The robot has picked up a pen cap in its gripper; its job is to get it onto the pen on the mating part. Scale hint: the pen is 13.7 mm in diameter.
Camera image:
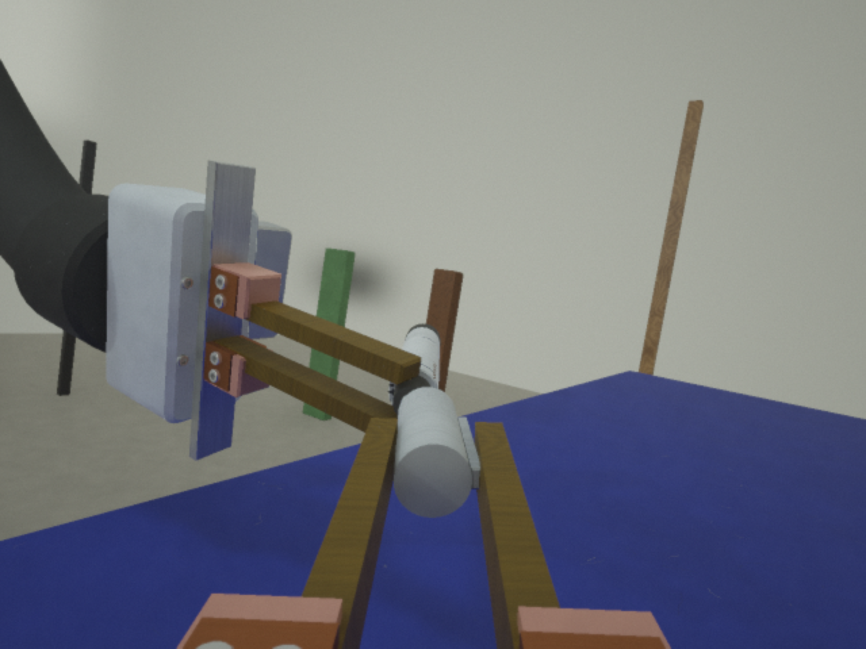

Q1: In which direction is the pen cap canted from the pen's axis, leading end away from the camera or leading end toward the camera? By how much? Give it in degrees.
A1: 0.6° away

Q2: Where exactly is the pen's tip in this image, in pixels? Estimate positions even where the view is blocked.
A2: (409, 412)

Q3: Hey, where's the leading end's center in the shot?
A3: (427, 414)

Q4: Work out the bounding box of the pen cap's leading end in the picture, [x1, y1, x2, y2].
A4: [398, 387, 455, 441]

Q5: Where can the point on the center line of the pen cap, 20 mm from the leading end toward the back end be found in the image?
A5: (429, 438)

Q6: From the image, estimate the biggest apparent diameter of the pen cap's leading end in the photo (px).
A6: 57

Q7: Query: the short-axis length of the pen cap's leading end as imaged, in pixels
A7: 54

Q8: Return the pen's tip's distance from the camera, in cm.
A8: 16.9 cm

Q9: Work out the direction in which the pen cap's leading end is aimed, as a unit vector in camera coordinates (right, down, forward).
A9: [-0.04, -0.17, 0.98]

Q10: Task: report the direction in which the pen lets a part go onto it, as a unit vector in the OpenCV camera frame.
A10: [0.02, -0.17, 0.98]

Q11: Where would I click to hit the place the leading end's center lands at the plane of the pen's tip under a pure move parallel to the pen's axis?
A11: (427, 412)

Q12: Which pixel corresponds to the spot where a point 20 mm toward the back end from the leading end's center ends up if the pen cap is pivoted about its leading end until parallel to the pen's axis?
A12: (424, 439)
